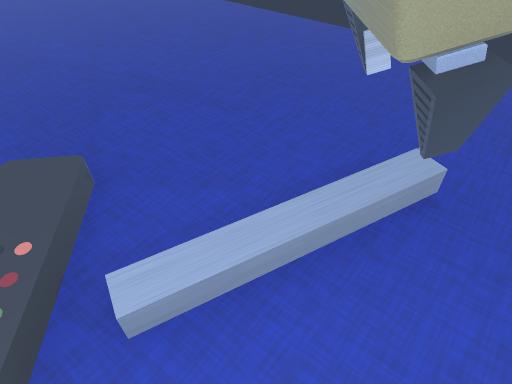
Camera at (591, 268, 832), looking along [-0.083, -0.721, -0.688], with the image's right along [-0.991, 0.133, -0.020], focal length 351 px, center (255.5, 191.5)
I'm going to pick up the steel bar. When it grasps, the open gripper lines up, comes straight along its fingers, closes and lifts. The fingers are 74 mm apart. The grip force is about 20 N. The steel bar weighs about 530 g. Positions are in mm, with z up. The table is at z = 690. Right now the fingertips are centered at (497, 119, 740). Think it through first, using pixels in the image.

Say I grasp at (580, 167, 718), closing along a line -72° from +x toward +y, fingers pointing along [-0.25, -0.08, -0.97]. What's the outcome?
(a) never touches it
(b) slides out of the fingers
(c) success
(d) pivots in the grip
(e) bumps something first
Open fingertips: (223, 171) and (297, 288)
Their height above the table: 28 mm
Way in: clear.
Between the pads: nothing. They close 10 mm short of it.
Answer: a
